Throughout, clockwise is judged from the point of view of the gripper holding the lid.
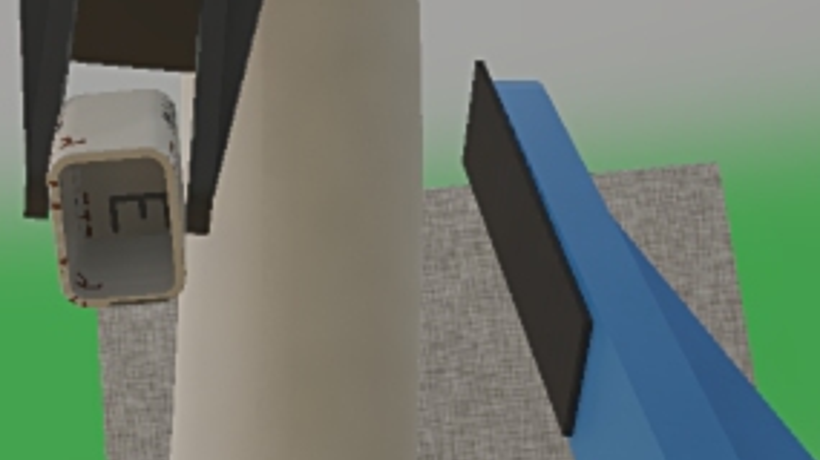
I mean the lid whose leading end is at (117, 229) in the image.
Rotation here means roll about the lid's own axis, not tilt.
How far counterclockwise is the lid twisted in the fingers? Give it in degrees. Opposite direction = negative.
-11
